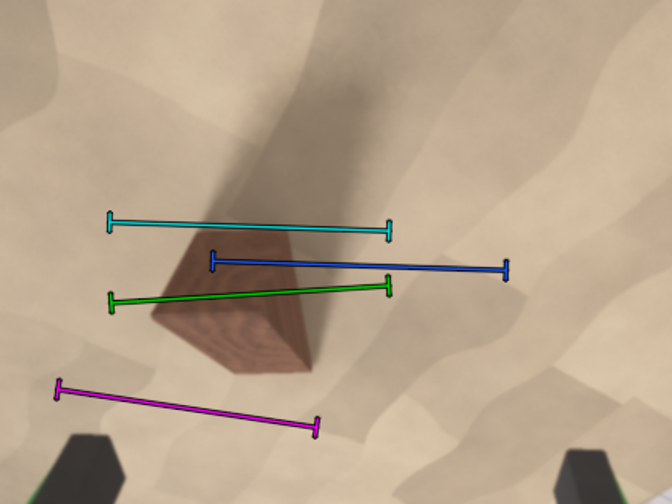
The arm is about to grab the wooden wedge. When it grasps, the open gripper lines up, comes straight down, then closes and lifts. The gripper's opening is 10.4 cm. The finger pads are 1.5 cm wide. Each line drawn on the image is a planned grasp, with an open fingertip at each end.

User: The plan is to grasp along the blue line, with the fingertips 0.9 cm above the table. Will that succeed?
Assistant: No.
